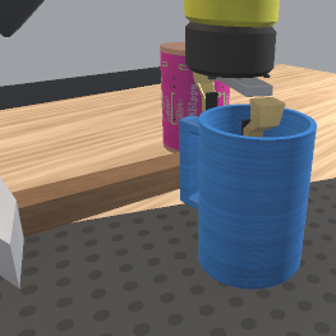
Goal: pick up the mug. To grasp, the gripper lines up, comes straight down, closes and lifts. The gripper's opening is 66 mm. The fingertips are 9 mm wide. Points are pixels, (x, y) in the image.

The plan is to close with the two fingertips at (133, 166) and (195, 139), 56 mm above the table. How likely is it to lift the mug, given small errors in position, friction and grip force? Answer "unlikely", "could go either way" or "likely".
unlikely
